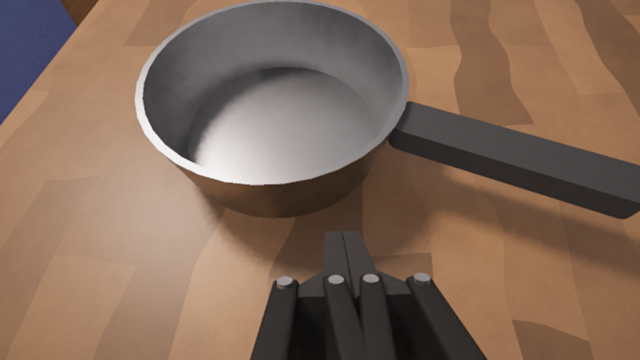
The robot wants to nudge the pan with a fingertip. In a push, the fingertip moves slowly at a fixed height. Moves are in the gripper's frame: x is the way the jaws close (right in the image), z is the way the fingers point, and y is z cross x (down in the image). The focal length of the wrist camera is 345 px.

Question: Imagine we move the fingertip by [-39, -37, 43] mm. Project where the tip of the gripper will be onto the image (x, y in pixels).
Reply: [259, 151]

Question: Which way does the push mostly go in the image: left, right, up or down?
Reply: up

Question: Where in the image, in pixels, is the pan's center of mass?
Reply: [291, 116]

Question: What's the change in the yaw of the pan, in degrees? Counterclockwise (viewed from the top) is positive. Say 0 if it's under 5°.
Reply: -19
